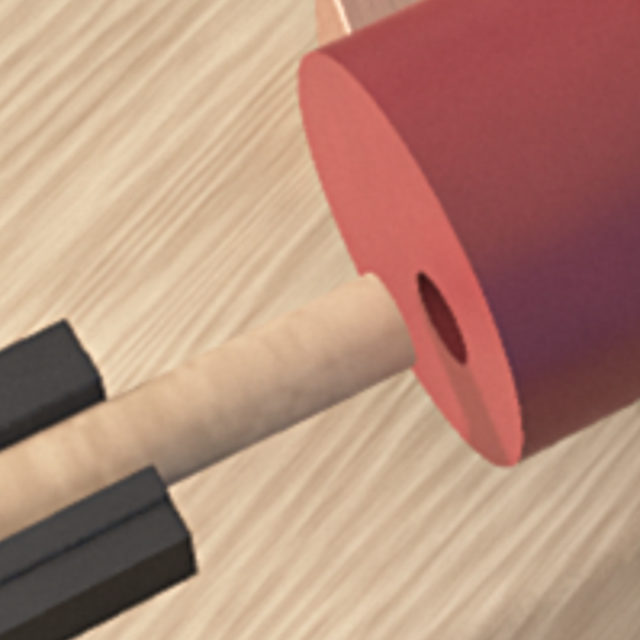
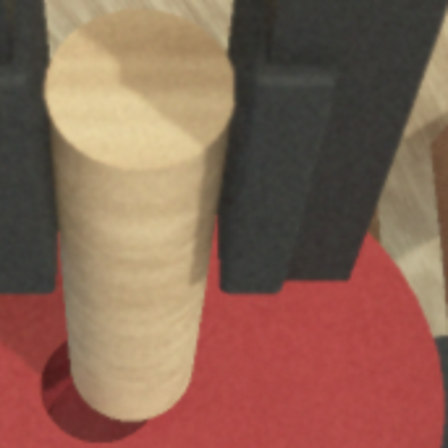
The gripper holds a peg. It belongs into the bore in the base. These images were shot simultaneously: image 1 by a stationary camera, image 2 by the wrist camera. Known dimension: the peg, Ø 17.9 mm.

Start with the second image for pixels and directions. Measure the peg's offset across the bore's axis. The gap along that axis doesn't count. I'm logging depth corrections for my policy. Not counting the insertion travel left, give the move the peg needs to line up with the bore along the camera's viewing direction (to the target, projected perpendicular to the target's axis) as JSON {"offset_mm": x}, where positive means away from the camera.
{"offset_mm": -1.0}
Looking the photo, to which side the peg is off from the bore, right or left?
Right
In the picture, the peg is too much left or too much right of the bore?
Too much right
